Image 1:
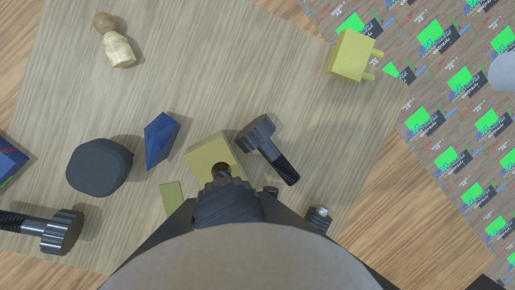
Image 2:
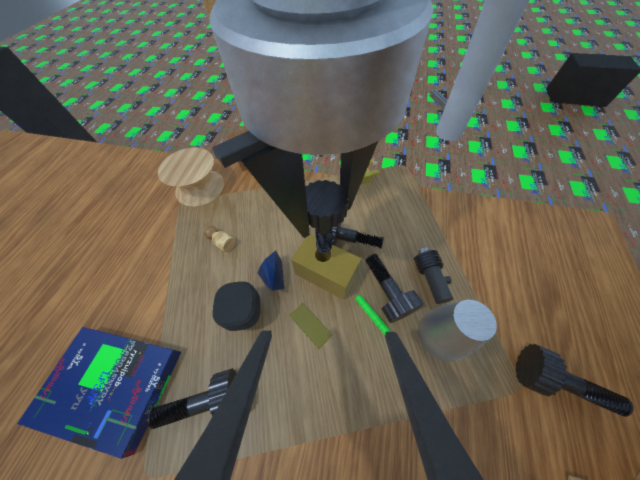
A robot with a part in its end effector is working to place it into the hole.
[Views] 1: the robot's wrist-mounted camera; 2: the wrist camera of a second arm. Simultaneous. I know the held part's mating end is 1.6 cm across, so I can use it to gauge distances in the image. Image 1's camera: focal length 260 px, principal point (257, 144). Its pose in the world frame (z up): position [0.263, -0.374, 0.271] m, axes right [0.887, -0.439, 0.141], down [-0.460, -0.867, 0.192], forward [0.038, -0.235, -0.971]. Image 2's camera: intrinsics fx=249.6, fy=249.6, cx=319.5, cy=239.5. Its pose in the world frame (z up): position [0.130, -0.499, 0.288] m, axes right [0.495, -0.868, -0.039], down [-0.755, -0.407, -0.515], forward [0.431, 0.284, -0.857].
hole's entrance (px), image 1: (221, 171)
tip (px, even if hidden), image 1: (222, 179)
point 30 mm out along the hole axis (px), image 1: (221, 183)
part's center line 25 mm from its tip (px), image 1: (224, 190)
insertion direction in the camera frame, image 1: [-0.14, -0.19, 0.97]
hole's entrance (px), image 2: (323, 254)
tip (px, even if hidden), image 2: (324, 246)
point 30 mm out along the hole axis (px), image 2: (322, 239)
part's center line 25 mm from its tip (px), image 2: (323, 231)
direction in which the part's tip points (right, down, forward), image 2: [0.02, 0.56, 0.83]
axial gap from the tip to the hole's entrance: 18.2 mm
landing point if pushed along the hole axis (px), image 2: (324, 255)
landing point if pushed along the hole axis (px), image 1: (222, 173)

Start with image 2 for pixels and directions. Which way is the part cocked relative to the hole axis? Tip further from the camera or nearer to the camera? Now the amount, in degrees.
2.9° nearer

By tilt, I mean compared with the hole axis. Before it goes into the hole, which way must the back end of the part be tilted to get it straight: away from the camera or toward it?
The back end must be tilted 2.9° toward the camera.

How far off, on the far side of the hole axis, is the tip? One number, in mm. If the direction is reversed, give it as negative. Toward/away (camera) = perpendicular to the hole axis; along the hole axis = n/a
-0.8

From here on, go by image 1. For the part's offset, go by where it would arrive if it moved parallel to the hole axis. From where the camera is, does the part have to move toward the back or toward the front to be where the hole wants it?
front

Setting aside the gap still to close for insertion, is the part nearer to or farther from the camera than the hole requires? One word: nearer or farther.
farther

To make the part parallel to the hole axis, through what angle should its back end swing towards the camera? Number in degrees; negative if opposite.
-1.9

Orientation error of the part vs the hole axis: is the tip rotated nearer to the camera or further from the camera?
further
